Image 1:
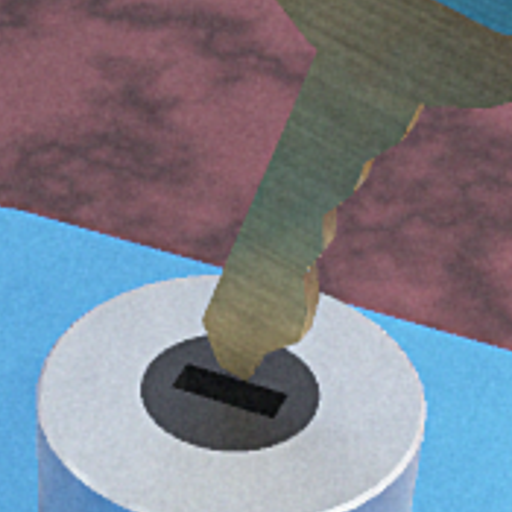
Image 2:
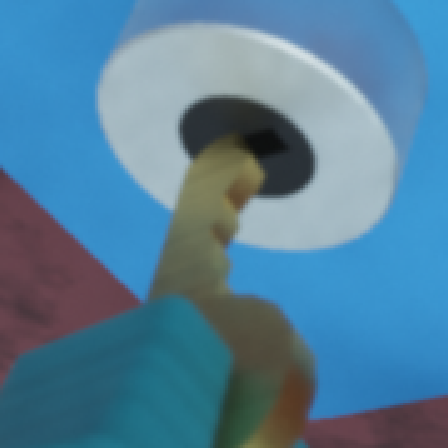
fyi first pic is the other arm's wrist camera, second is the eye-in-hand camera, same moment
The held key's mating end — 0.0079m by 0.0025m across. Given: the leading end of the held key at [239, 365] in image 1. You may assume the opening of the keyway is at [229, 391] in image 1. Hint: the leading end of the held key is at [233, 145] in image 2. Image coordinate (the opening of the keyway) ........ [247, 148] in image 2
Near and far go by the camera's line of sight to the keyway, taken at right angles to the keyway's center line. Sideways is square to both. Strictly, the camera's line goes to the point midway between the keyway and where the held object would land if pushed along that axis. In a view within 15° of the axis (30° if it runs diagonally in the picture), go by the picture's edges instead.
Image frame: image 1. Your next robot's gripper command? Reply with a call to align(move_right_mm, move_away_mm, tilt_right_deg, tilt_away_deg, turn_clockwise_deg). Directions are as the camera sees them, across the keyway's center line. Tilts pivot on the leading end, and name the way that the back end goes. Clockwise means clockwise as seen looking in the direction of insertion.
align(-0.6, -1.6, -16, -1, -2)
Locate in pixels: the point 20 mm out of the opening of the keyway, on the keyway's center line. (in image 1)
[244, 179]
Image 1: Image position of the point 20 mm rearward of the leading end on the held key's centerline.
[332, 163]
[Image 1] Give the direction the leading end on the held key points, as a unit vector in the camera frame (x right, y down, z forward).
[-0.25, 0.69, 0.68]
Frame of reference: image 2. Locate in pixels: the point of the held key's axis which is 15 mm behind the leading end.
[209, 235]
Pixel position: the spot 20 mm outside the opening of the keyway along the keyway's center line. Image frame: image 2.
[185, 301]
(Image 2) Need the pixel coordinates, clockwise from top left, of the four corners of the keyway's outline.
[204, 147], [271, 126], [291, 149], [224, 169]
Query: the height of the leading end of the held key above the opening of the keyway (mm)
1.3
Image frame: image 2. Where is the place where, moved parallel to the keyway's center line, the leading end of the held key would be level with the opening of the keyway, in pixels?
[237, 136]
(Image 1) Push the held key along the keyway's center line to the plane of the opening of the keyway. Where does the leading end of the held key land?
[238, 378]
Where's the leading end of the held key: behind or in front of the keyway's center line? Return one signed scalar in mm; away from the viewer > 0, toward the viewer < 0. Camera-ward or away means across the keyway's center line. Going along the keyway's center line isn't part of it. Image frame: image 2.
-1.1
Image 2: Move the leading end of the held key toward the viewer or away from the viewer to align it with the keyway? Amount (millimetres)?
1.1 mm away
